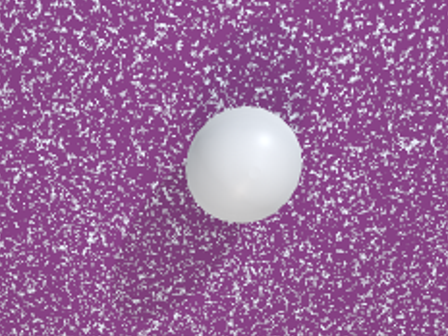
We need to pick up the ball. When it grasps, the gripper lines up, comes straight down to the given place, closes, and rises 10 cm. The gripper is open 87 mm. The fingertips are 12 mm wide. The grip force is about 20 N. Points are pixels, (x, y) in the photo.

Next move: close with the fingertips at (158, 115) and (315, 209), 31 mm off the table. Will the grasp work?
Yes
